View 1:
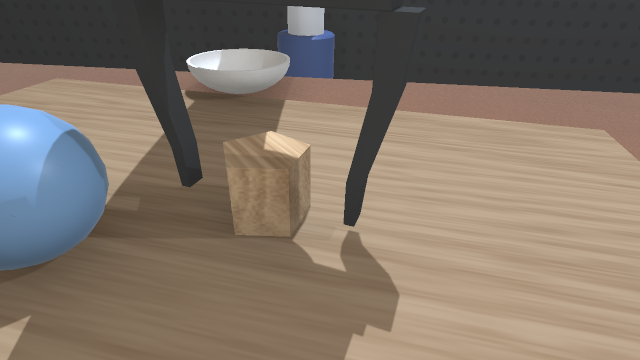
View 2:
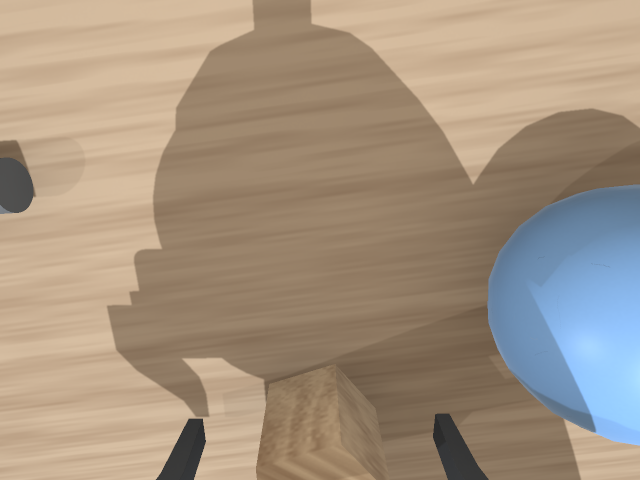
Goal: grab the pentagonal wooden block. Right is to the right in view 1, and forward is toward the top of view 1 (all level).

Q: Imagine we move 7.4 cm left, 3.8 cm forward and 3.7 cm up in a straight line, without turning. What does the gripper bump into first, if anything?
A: The pentagonal wooden block
